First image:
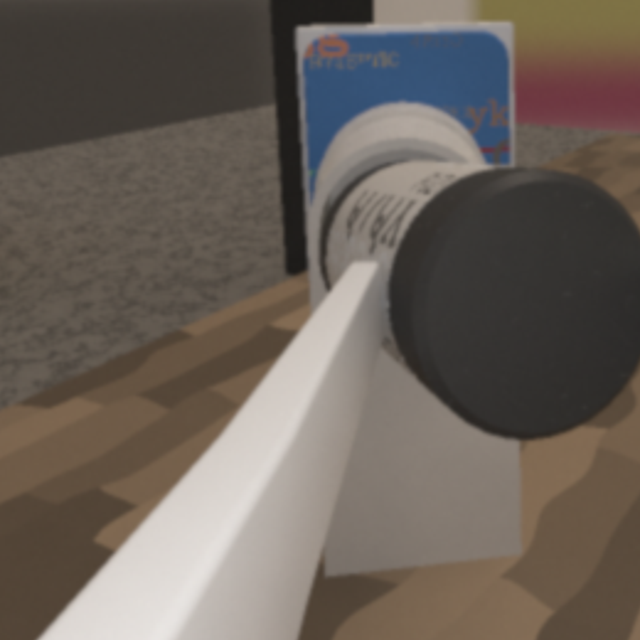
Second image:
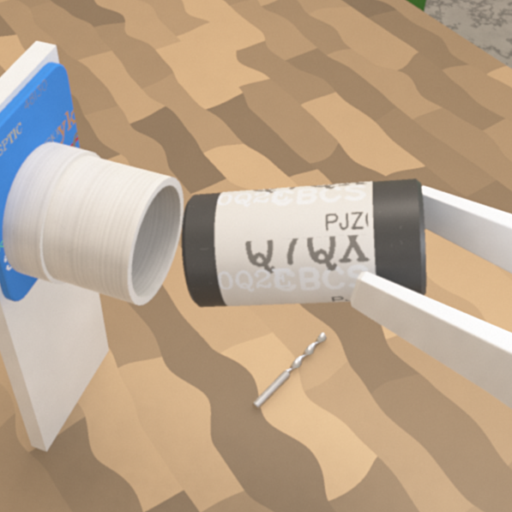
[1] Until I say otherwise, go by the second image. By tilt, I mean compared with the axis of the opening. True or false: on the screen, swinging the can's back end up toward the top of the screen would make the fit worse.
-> True
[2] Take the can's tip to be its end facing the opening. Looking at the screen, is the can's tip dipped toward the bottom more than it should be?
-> Yes
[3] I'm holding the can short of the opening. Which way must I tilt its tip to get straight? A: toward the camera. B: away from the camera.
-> B
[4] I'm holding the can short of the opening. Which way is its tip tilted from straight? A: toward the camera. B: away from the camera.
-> A
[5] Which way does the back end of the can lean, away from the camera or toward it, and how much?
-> Away from the camera, 2.8 degrees.
